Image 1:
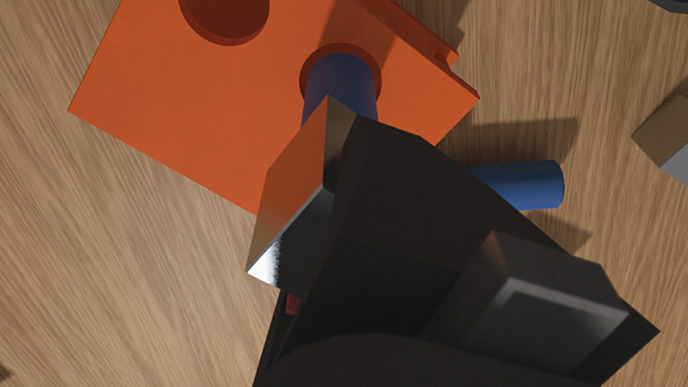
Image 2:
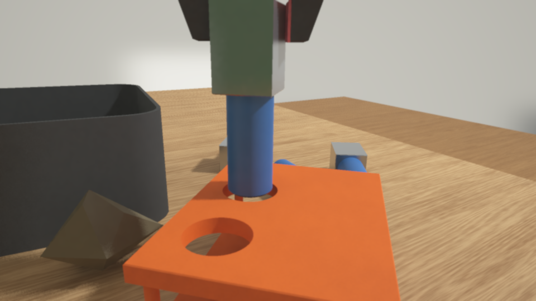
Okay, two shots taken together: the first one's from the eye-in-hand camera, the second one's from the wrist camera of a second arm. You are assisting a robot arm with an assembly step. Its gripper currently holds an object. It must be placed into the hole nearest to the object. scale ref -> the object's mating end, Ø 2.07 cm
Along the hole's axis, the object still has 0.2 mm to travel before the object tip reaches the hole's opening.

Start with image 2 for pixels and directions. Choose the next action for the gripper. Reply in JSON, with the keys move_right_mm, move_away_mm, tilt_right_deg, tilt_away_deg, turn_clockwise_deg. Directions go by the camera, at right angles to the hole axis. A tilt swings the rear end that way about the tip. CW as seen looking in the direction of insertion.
{"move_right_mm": 0.0, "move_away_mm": 0.0, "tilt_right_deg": 0, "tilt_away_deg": 0, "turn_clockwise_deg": 0}
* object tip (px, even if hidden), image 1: x=340, y=83
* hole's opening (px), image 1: x=340, y=83
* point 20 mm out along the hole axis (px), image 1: x=340, y=112
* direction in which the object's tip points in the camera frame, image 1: [0.00, -0.57, 0.82]
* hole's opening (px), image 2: x=250, y=189
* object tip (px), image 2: x=250, y=189
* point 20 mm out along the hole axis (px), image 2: x=250, y=148
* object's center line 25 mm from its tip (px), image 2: x=250, y=137
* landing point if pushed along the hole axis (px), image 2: x=250, y=189
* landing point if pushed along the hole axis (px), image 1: x=340, y=83
